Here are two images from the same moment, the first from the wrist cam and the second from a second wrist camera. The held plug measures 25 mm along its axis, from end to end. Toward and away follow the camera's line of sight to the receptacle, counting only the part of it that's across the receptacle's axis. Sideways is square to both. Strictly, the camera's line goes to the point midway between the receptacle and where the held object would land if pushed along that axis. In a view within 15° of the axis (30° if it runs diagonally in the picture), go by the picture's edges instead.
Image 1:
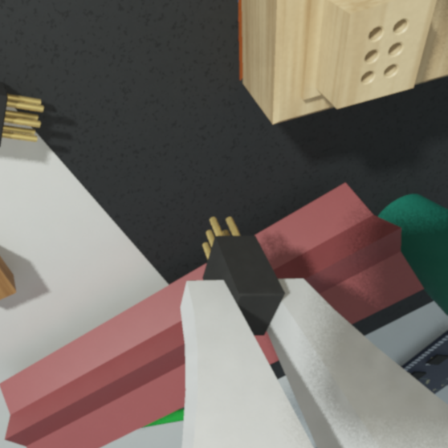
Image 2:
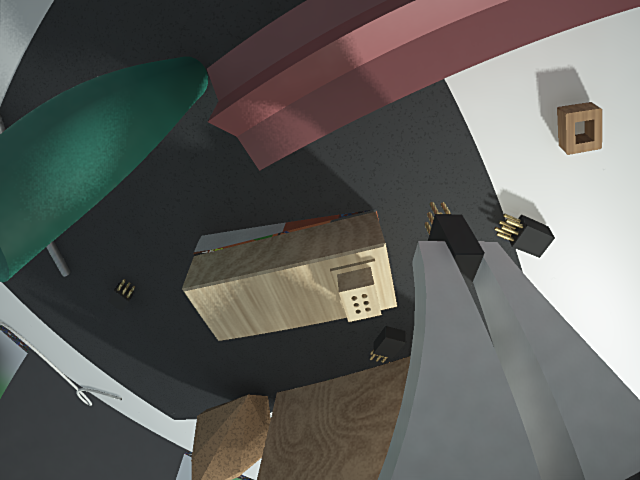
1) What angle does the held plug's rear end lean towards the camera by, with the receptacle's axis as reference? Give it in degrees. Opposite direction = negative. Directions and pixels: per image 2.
-2.5

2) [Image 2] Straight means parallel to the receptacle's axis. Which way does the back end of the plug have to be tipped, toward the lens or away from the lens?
Toward the lens

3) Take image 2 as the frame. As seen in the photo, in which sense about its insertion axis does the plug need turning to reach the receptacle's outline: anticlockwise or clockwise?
anticlockwise

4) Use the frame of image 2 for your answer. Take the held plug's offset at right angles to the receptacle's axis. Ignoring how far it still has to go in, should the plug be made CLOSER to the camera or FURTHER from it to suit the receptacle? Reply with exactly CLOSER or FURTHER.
FURTHER

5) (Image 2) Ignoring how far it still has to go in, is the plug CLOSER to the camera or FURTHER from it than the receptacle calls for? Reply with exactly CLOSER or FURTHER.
CLOSER

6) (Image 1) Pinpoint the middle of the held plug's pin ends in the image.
[217, 232]

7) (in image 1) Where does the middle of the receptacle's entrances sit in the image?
[383, 53]

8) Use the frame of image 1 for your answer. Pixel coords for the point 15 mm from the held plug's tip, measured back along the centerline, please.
[237, 279]

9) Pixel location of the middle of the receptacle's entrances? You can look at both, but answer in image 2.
[361, 304]

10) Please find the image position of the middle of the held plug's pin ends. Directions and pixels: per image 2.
[434, 214]

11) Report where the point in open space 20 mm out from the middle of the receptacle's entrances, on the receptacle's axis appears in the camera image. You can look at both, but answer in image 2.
[368, 350]

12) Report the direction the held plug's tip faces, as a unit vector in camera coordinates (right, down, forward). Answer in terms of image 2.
[-0.04, -0.62, 0.78]

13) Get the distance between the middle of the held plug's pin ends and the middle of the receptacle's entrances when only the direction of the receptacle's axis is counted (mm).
0.3

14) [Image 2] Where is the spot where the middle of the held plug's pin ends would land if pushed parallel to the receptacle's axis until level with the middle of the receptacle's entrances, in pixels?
[434, 213]

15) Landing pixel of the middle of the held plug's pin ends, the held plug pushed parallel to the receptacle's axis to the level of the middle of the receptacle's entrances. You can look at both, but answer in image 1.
[216, 231]
